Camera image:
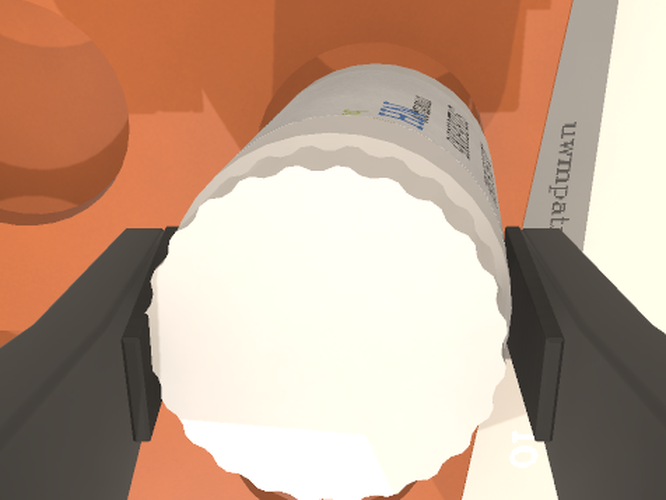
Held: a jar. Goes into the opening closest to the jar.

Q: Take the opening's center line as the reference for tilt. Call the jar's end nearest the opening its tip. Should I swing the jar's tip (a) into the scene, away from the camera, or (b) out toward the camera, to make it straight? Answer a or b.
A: b

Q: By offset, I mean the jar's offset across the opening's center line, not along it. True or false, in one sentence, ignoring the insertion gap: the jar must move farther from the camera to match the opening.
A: False, it must not move farther from the camera.

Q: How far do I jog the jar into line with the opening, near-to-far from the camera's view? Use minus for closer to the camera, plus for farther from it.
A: -1.7 mm

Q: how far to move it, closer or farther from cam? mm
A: closer, 1.7 mm

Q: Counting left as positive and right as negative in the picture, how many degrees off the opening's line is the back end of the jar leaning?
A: 6°

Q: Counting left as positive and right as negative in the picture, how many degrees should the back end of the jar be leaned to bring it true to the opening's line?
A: -6°

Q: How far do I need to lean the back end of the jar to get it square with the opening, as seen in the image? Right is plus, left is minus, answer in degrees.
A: 6°

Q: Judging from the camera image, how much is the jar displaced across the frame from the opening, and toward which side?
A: 0.9 mm toward the right

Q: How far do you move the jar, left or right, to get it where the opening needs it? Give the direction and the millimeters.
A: 0.9 mm left
